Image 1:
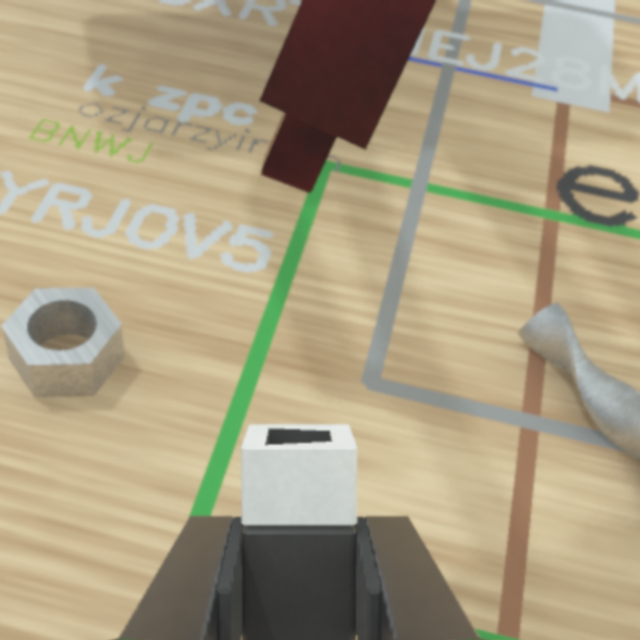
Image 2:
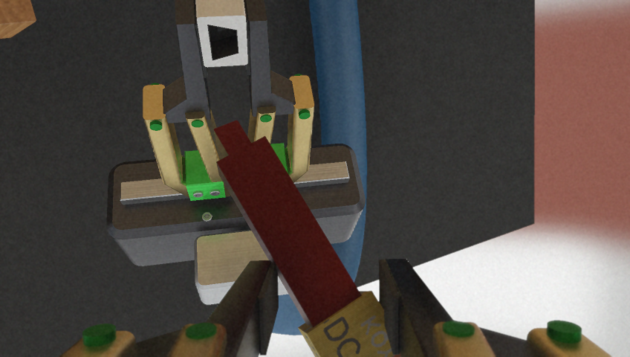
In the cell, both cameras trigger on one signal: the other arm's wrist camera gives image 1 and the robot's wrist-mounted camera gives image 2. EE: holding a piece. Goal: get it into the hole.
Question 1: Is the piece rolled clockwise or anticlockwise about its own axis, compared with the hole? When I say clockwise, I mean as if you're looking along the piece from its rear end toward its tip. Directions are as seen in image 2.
anticlockwise
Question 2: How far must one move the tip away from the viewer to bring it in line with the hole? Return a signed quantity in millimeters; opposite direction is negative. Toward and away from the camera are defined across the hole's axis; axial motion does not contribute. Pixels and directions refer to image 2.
1
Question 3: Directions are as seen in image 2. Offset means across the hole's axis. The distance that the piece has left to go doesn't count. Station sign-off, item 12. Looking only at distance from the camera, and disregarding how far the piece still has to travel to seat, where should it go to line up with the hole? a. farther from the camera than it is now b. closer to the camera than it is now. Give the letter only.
a
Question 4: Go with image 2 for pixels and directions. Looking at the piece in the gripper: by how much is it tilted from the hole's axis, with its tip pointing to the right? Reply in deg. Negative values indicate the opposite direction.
-24
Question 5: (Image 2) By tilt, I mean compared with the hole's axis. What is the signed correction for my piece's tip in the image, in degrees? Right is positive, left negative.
24°
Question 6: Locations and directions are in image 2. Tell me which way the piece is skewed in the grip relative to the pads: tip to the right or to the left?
left
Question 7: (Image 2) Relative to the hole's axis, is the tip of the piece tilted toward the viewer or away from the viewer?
toward
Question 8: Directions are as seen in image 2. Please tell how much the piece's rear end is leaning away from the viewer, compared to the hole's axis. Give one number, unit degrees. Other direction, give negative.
17
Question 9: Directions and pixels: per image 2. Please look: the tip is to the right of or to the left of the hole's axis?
left
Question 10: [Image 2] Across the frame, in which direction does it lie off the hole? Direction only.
left
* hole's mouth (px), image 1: (299, 436)
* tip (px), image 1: (286, 176)
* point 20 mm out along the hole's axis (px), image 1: (299, 271)
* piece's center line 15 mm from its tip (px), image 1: (339, 58)
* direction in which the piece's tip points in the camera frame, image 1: [-0.41, 0.85, 0.33]
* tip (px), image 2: (226, 130)
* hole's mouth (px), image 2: (223, 42)
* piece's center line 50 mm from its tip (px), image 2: (330, 306)
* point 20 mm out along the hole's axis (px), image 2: (229, 97)
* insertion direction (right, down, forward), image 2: [-0.16, -0.86, 0.48]
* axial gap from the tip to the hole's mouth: 31 mm
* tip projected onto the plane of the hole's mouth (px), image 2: (218, 39)
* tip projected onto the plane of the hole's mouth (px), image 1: (286, 434)
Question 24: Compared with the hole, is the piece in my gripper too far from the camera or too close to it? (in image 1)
It's too far from the camera.
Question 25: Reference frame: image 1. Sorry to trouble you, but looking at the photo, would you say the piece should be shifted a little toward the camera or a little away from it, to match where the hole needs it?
toward
